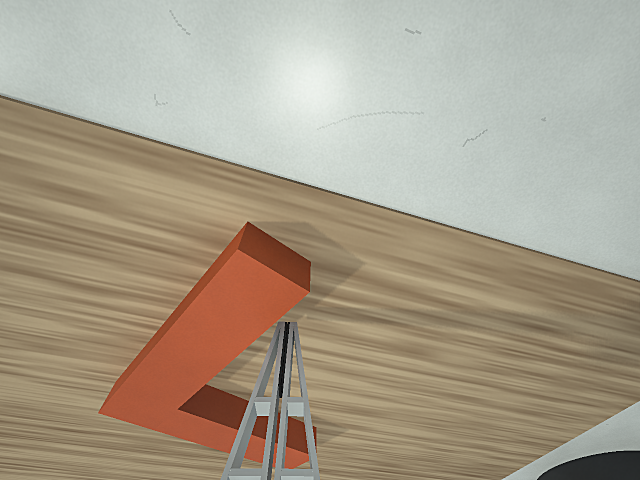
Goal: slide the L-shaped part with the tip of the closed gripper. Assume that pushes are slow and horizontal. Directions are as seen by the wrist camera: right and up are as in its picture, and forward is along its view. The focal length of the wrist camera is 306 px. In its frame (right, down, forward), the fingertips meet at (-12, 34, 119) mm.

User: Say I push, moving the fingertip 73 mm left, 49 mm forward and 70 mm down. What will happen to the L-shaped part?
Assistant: It slides along with almost no turn.

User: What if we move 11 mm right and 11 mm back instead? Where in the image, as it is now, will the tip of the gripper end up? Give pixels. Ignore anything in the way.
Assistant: (315, 336)

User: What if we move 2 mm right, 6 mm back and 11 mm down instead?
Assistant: (290, 361)
